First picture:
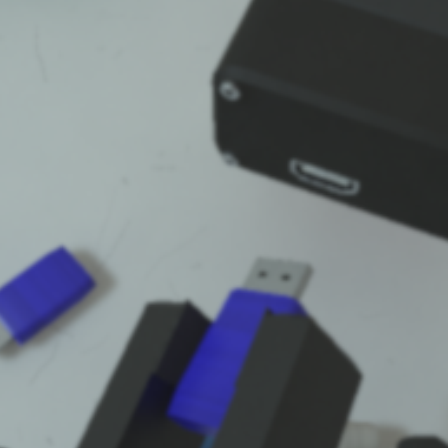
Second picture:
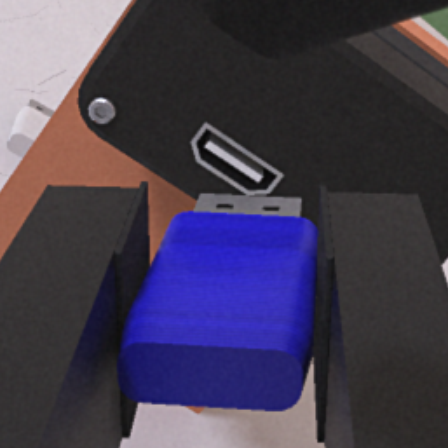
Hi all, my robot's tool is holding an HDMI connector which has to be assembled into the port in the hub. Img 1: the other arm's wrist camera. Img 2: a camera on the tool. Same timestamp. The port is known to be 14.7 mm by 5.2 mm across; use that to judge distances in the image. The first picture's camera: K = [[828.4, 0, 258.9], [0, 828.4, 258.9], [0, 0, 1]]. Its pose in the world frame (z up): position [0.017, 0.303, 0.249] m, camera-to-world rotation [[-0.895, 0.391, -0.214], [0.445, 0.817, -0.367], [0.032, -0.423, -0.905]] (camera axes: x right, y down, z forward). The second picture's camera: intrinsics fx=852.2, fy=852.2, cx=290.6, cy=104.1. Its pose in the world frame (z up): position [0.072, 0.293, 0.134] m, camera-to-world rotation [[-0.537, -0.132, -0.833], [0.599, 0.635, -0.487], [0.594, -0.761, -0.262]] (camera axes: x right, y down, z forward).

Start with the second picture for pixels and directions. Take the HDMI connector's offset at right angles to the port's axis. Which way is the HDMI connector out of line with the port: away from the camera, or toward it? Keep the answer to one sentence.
It is out of line toward the camera.
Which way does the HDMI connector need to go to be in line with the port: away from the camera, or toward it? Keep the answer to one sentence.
It needs to go away from the camera.
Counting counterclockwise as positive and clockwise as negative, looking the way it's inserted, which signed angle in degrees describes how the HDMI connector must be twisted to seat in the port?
-35°
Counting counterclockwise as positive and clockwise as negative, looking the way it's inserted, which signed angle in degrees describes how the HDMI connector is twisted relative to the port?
35°
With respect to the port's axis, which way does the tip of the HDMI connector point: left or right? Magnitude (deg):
right, 4°
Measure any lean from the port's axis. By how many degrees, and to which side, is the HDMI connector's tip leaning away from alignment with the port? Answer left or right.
4 degrees, right
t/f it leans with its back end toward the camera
true
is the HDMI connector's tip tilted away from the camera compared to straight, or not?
yes
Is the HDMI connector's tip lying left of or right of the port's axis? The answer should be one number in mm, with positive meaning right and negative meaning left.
3.4
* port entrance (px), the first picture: (323, 178)
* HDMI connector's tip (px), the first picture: (287, 265)
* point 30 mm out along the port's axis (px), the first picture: (278, 288)
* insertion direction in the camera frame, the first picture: [0.36, -0.84, 0.41]
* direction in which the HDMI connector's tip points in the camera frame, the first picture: [0.43, -0.81, 0.39]
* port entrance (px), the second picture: (233, 163)
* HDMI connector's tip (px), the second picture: (250, 210)
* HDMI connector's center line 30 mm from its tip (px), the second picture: (222, 325)
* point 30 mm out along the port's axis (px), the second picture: (221, 250)
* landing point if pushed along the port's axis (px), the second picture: (256, 139)
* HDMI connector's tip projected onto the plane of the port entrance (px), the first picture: (328, 166)
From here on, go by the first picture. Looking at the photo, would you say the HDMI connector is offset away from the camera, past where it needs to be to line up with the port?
No
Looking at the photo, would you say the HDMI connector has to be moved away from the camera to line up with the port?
Yes
